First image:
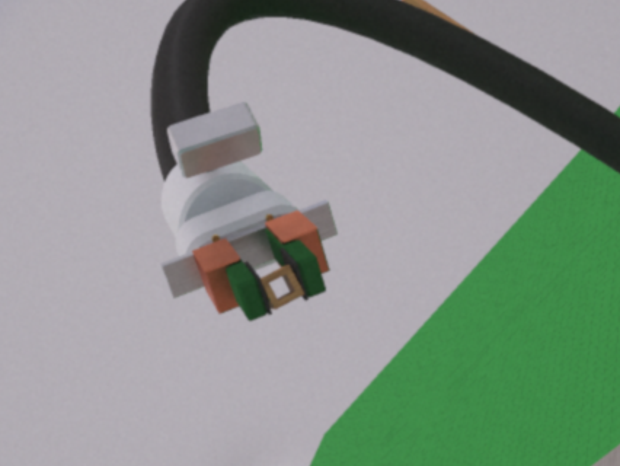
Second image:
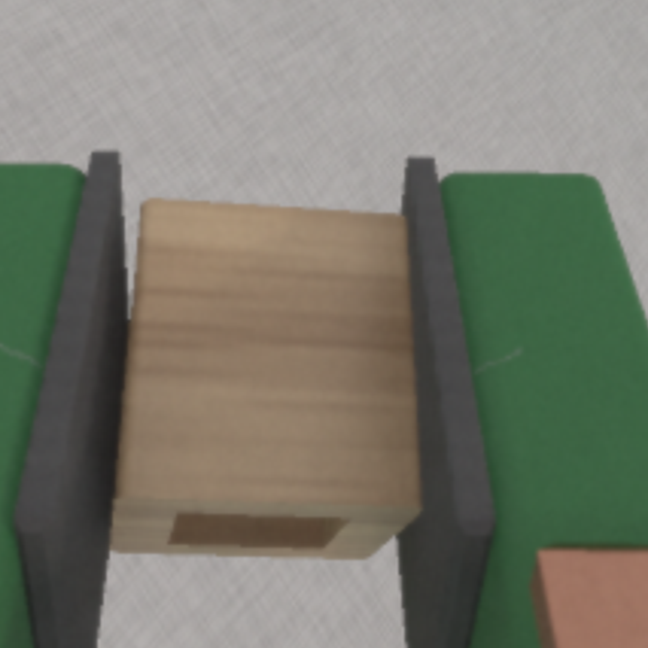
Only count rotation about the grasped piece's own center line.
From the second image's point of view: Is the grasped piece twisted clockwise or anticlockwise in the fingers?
clockwise

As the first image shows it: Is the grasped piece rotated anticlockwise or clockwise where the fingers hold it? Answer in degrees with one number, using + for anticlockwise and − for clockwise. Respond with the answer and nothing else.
6

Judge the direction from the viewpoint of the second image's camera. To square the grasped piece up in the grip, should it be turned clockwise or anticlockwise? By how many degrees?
anticlockwise, 6 deg

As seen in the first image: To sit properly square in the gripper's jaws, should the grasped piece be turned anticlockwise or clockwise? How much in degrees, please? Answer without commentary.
clockwise, 6 deg
